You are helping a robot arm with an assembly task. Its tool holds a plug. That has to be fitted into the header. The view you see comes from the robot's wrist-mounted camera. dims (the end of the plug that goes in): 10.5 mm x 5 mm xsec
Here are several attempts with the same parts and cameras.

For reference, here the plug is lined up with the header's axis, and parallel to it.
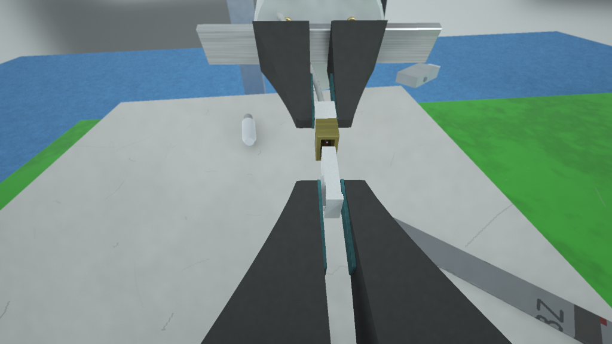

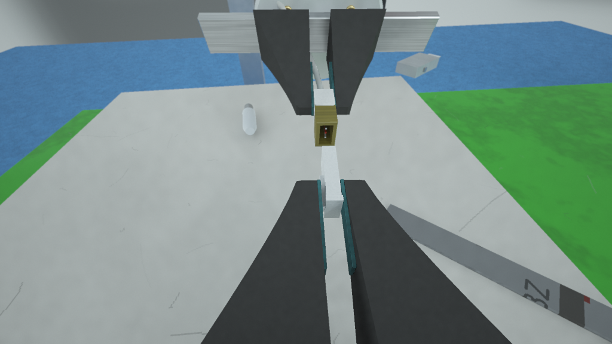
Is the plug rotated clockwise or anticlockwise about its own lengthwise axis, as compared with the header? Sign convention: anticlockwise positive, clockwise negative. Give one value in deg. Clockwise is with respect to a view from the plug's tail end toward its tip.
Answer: 0
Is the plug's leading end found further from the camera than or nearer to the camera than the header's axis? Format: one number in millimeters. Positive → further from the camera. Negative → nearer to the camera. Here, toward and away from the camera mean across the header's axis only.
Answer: 0.0
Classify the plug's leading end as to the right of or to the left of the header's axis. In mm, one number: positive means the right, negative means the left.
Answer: 0.0
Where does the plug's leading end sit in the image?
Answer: (327, 154)
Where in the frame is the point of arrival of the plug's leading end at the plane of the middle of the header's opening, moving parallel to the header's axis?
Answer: (325, 135)
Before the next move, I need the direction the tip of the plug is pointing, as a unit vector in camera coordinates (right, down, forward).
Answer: [-0.02, -0.80, 0.61]

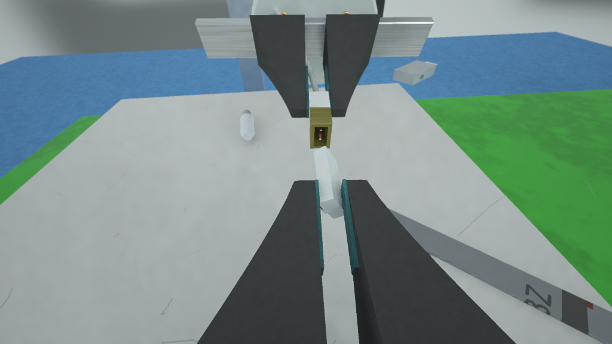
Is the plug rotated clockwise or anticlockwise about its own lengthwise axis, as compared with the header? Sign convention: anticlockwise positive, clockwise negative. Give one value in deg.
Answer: 30
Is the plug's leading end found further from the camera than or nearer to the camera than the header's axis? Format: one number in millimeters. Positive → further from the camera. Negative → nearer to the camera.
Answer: 0.9
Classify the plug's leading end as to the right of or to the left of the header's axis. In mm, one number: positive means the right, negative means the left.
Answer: 1.2
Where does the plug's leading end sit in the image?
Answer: (325, 155)
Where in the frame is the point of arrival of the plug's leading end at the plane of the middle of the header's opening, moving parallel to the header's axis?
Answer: (323, 138)
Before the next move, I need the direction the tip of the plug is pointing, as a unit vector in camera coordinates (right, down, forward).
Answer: [-0.05, -0.77, 0.63]

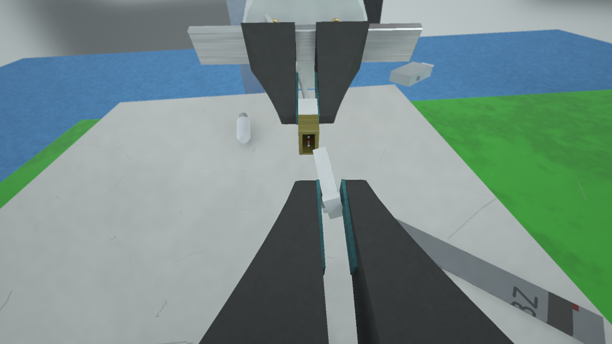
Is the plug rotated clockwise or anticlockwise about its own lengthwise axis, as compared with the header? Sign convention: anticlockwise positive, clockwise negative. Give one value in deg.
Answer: 15
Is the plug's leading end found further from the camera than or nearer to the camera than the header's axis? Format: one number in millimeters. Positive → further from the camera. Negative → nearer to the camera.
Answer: -1.9
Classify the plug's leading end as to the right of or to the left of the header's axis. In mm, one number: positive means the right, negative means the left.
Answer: 5.1
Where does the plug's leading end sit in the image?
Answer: (321, 156)
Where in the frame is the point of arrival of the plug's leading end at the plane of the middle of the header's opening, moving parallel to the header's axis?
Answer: (320, 139)
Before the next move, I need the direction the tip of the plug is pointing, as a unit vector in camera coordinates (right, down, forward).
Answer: [-0.13, -0.75, 0.65]

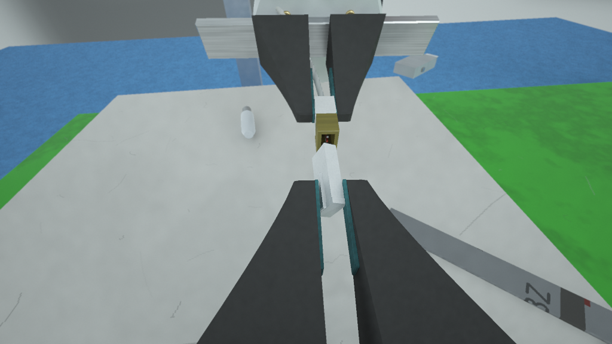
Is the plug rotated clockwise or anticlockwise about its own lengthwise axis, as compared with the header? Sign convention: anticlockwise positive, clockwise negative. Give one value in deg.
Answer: -23
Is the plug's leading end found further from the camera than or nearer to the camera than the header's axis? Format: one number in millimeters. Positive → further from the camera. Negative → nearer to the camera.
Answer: -3.8
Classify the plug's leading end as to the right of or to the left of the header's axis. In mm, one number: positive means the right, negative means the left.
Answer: -2.0
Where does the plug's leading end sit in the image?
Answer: (323, 151)
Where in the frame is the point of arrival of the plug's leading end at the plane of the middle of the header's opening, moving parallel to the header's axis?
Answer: (321, 137)
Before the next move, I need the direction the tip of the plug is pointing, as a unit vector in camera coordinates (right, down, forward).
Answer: [-0.07, -0.86, 0.51]

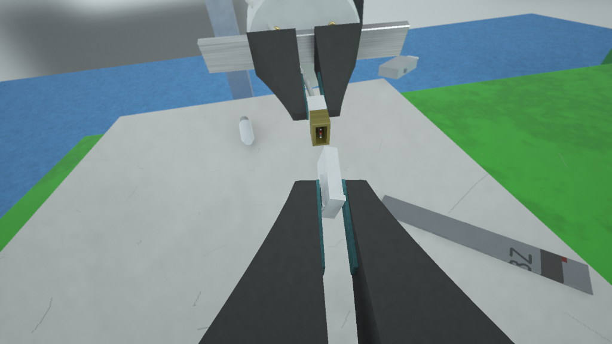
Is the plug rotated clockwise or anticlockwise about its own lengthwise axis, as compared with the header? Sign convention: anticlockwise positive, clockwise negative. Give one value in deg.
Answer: -16
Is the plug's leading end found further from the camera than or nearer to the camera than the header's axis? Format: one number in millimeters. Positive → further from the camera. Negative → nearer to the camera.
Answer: -9.7
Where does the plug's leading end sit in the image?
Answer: (326, 155)
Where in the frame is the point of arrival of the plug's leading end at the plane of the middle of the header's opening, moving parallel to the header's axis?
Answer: (318, 119)
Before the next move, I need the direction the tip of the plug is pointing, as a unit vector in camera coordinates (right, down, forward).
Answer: [-0.02, -0.78, 0.63]

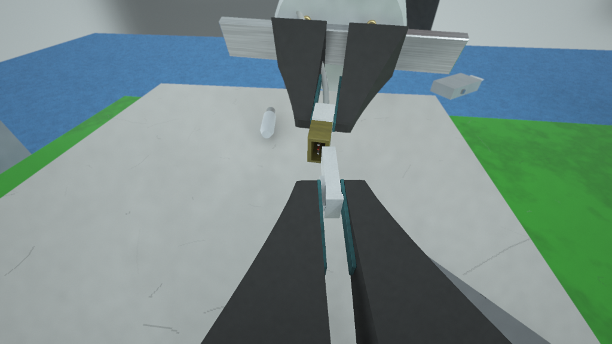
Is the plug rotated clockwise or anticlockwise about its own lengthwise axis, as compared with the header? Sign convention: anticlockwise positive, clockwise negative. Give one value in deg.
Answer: 0
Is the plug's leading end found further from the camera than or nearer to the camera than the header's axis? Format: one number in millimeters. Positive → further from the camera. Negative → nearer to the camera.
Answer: -0.7
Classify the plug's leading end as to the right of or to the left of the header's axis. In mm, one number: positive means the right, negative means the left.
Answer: 4.1
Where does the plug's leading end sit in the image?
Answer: (327, 155)
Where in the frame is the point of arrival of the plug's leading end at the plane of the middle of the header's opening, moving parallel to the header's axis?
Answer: (328, 152)
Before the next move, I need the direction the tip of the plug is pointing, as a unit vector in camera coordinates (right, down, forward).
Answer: [-0.02, -0.78, 0.63]

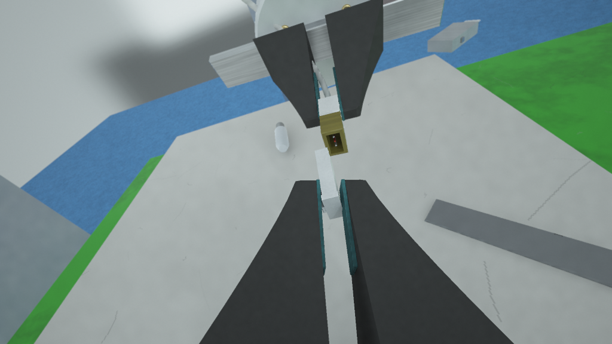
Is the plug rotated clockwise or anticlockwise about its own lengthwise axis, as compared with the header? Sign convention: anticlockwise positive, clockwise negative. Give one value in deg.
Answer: 0
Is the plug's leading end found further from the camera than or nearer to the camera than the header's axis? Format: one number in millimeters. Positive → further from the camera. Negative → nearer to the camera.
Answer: 1.2
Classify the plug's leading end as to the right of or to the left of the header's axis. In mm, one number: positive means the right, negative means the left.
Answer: -5.2
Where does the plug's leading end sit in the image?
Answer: (323, 157)
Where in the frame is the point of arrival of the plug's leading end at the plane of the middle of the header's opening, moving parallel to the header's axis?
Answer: (323, 147)
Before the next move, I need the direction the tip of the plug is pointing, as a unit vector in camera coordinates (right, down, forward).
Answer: [-0.08, -0.73, 0.68]
